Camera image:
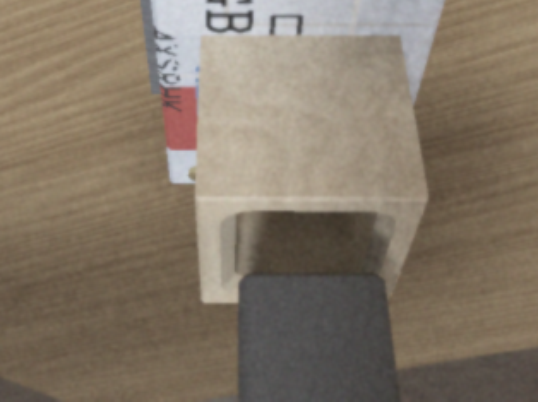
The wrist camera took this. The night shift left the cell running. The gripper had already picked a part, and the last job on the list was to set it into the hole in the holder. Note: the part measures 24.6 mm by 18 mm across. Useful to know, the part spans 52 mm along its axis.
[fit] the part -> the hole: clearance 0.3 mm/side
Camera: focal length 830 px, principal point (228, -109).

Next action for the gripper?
It's lined up and straight, so guide it straight in.
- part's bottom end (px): (305, 305)
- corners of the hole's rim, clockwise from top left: (235, 217), (382, 218), (360, 291), (234, 291)
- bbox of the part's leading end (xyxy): [242, 272, 379, 334]
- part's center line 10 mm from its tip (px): (311, 391)
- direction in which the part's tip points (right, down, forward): [0.00, -0.71, 0.71]
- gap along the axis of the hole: 6.3 mm
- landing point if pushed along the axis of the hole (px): (303, 257)
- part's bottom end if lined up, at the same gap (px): (305, 305)
